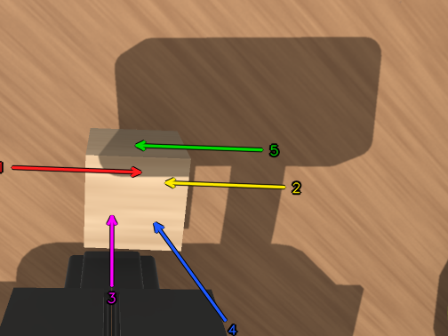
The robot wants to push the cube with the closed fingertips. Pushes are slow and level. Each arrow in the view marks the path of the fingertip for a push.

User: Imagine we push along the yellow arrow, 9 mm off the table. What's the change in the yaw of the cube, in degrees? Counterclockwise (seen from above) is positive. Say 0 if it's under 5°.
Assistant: 0
